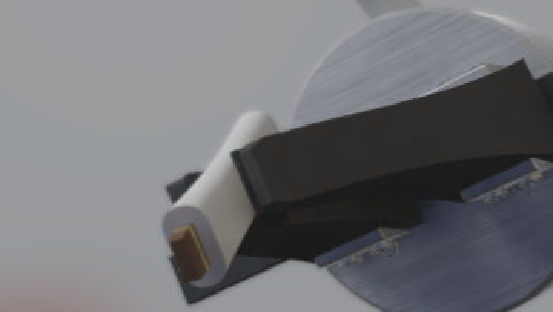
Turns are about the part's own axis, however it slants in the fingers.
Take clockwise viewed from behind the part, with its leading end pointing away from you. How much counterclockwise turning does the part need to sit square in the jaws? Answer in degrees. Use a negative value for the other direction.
-8
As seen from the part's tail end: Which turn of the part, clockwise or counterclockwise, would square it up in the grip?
clockwise
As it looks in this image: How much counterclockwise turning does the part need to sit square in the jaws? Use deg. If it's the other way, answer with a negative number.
8
